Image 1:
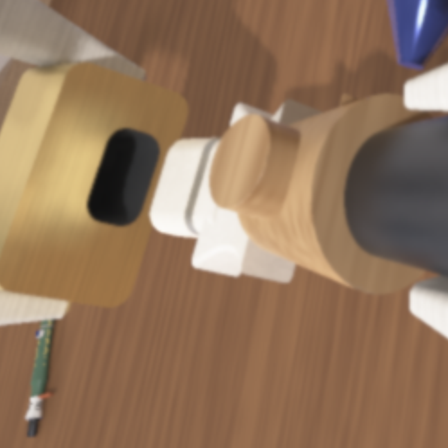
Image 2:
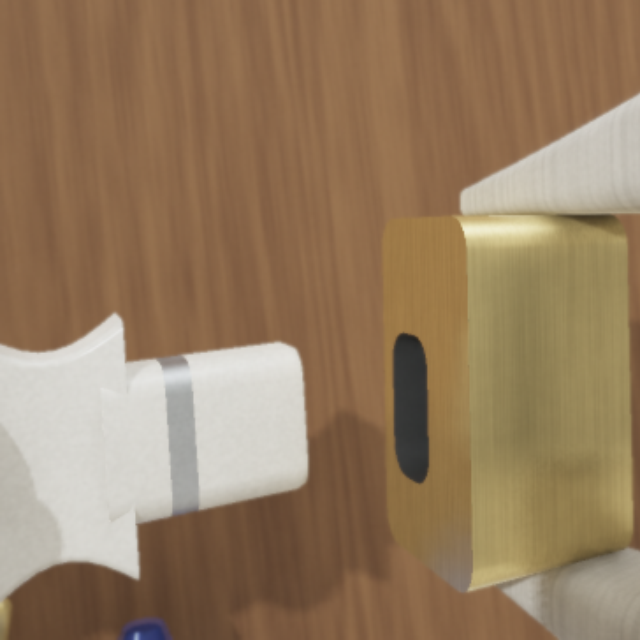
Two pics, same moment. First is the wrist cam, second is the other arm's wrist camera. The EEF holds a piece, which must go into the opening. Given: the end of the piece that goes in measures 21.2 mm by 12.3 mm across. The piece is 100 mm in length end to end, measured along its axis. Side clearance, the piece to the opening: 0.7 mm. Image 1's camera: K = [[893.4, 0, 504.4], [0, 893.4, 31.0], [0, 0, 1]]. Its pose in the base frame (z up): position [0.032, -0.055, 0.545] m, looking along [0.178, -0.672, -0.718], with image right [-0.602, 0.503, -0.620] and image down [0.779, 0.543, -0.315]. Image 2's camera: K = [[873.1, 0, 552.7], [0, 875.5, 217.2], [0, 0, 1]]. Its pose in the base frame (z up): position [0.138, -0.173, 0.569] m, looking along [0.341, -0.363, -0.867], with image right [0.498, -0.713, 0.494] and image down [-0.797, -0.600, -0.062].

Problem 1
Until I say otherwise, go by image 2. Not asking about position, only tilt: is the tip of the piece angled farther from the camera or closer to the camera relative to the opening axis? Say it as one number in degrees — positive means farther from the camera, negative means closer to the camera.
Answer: -1

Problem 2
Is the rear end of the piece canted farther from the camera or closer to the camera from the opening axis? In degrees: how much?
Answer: Farther, 1°

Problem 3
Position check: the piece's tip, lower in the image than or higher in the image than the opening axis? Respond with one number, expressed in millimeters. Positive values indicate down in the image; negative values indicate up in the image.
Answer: -1.4

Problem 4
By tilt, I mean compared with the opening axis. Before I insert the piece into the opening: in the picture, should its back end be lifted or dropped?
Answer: Lifted

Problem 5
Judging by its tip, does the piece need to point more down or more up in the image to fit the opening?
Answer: down

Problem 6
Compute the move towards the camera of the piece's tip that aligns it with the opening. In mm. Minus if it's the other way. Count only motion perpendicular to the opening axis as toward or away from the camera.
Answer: 6.2

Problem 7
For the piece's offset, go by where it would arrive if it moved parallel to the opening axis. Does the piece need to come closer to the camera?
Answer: Yes.
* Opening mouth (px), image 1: (124, 176)
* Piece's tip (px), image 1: (182, 187)
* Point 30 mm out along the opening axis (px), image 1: (188, 183)
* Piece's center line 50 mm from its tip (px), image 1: (317, 190)
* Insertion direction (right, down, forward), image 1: [-0.74, 0.06, 0.67]
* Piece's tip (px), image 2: (294, 413)
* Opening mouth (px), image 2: (410, 406)
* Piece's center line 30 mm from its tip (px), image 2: (68, 452)
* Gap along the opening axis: 16.0 mm
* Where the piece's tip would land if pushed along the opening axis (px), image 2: (394, 399)
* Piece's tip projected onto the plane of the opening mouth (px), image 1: (149, 183)

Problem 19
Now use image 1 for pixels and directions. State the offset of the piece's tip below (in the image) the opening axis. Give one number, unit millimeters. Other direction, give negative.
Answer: 1.0

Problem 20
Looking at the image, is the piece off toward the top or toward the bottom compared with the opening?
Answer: It's off toward the bottom of the image.
